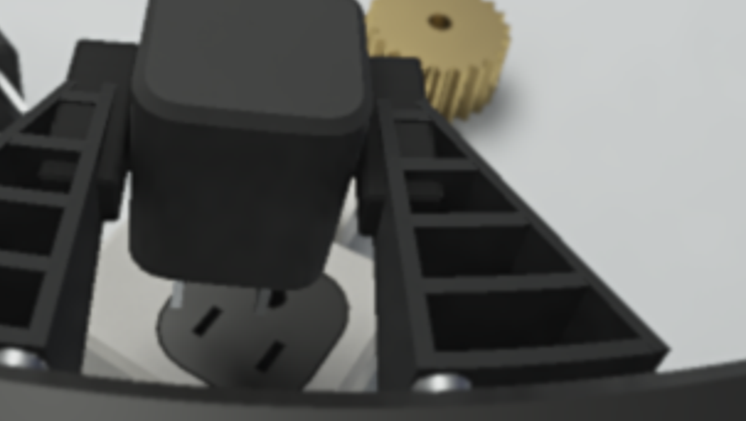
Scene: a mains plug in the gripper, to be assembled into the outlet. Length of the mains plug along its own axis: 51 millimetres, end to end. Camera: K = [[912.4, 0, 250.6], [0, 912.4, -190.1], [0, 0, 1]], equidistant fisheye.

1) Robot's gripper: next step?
Tilt the mains plug's back end 2° to the left, pivoting on its tip. Roll it 30° clockwise, as seen from its back end. Move the mains plug 0.6 cm to the right and 0.2 cm away from the viewer. Then slide it straight in.
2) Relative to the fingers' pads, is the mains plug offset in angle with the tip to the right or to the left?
left
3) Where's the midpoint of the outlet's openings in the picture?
(254, 318)
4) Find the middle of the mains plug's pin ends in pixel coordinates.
(220, 269)
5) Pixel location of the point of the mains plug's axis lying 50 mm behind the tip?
(255, 45)
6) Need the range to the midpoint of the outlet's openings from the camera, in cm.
16.6 cm
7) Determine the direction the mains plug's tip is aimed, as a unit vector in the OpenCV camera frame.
[-0.11, 0.87, 0.48]
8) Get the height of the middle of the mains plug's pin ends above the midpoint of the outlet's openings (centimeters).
1.8 cm
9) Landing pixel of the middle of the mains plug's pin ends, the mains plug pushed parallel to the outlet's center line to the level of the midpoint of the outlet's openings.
(215, 325)
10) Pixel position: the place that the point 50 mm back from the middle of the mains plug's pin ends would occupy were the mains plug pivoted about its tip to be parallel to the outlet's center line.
(241, 39)
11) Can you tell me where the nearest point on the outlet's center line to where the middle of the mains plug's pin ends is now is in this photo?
(263, 262)
